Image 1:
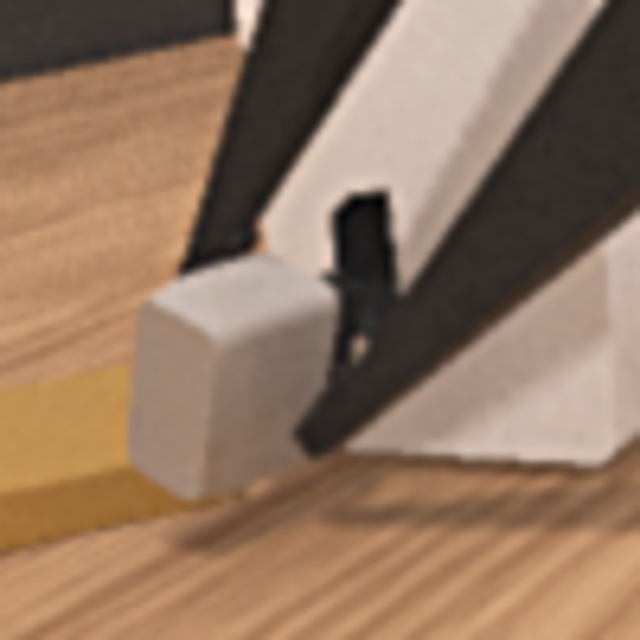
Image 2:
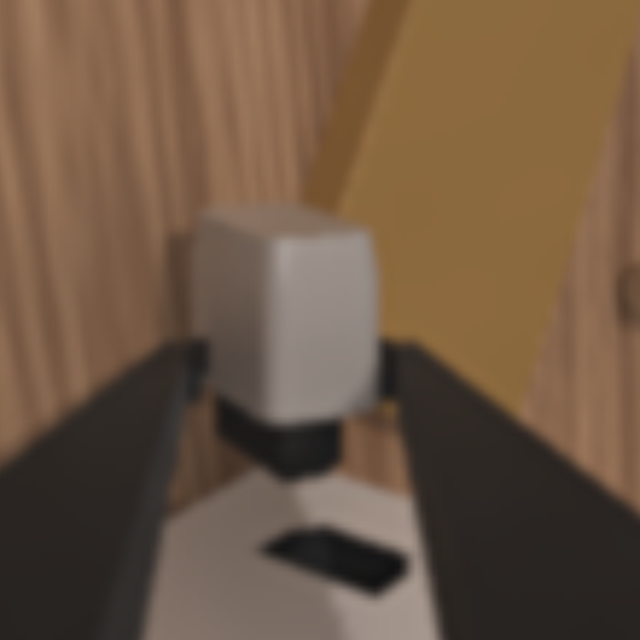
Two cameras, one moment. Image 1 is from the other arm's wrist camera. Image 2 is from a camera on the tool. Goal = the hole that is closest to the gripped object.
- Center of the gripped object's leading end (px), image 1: (328, 343)
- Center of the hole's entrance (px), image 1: (365, 268)
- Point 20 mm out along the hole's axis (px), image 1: (291, 302)
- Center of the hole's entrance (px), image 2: (340, 556)
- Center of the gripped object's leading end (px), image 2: (281, 454)
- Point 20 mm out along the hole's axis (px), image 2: (320, 416)
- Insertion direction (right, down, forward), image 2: [0.13, 0.94, 0.32]
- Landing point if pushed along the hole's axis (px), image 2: (295, 544)
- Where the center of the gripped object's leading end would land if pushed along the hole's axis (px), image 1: (376, 319)

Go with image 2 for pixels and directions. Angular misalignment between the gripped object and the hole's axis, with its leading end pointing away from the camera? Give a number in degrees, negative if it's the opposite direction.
-7

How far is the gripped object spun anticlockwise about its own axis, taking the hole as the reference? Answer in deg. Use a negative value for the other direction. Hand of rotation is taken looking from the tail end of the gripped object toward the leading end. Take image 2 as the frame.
-19

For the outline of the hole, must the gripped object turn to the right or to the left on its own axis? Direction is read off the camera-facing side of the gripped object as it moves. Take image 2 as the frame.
Right

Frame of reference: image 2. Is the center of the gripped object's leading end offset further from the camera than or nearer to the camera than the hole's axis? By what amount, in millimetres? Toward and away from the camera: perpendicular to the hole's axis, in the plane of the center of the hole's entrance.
Further, 5 mm

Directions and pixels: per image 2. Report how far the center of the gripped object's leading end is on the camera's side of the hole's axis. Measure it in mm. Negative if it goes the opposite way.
-5

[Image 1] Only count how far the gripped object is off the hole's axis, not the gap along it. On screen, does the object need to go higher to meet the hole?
Yes

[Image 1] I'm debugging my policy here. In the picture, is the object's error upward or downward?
Downward
